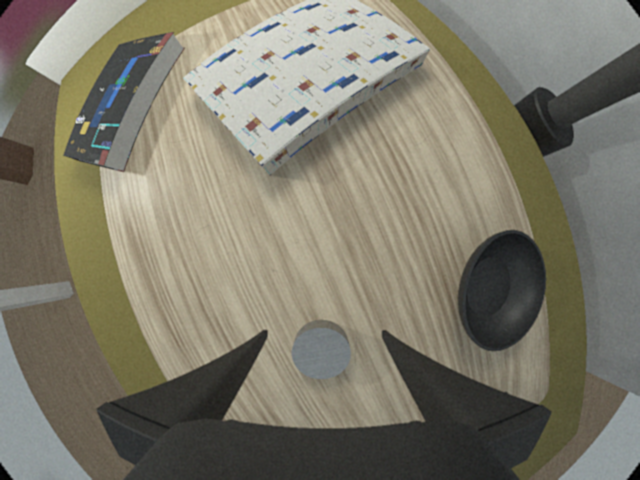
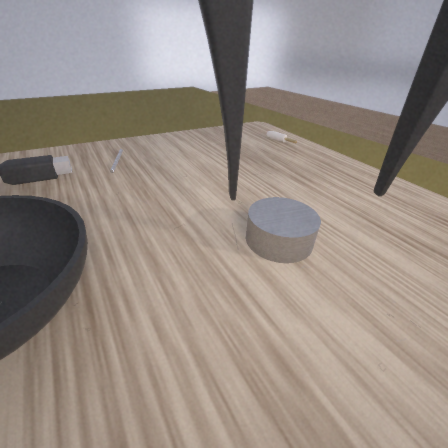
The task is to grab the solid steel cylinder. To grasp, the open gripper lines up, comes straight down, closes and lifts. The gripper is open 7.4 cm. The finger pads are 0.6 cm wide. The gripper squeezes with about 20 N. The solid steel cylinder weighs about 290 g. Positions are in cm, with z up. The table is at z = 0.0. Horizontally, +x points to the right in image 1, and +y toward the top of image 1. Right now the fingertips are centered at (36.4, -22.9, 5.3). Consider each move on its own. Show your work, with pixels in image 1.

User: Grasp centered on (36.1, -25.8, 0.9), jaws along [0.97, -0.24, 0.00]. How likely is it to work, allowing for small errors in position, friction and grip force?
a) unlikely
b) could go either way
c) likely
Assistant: Open fingertips: (279, 337) and (363, 356)
Their height above the table: 0.9 cm
Way in: clear.
The fingers overlap it by 1.2 cm from their tips.
Width at the pads: 4.6 cm
Once gripped, the pads press on it head-on.
Weight: about 290 g
Center of mass: (321, 349), 0.1 cm horizontally from the middle of where it's gripped
The pads can hold that.
Answer: c

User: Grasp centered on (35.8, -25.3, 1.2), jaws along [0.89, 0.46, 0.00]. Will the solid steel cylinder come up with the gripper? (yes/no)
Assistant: Open fingertips: (278, 359) and (357, 323)
Their height above the table: 1.2 cm
Way in: clear.
The fingers overlap it by 0.9 cm from their tips.
Width at the pads: 4.6 cm
Once gripped, the pads press on it about 10° from head-on.
Weight: about 290 g
Center of mass: (321, 349), 0.7 cm horizontally from the middle of where it's gripped
The pads can hold that.
Answer: yes

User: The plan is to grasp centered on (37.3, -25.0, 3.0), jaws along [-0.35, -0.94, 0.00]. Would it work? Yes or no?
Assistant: Open fingertips: (319, 387) and (355, 306)
Their height above the table: 3.0 cm
Way in: clear.
Between the pads: nothing. They close 0.9 cm short of it.
Answer: No

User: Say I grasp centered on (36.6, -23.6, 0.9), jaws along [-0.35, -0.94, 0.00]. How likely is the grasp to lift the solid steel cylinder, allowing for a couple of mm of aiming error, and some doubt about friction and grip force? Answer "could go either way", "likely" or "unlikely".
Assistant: Open fingertips: (311, 361) and (343, 283)
Their height above the table: 0.9 cm
Way in: a finger hits the solid steel cylinder at (312, 370).
Answer: unlikely

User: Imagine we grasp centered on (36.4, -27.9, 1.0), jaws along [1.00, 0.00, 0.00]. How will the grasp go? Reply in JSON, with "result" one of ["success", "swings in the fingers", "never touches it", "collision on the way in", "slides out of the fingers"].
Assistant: Open fingertips: (282, 368) and (367, 368)
Their height above the table: 1.0 cm
Way in: clear.
The fingers overlap it by 1.2 cm from their tips.
They meet a corner or a slope.
That's too steep for friction to hold.
Answer: {"result": "slides out of the fingers"}

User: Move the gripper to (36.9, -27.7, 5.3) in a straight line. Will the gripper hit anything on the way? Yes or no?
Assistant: Path of the gripper's tip: (324, 335) to (331, 394)
Height above the table: 5.3 cm to 5.3 cm
Nothing is in the way.
Answer: No

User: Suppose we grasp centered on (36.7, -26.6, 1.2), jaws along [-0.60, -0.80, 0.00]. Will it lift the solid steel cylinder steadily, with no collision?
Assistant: Open fingertips: (303, 384) and (356, 324)
Their height above the table: 1.2 cm
Way in: clear.
The fingers overlap it by 1.0 cm from their tips.
Width at the pads: 4.5 cm
Once gripped, the pads press on it about 15° from head-on.
Weight: about 290 g
Center of mass: (321, 349), 0.9 cm horizontally from the middle of where it's gripped
The pads can hold that.
Answer: Yes.

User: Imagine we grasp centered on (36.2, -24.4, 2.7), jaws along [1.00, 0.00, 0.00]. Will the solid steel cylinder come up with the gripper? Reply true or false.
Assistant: Open fingertips: (274, 339) and (370, 340)
Their height above the table: 2.7 cm
Way in: clear.
Between the pads: nothing. They close 0.6 cm short of it.
Answer: false
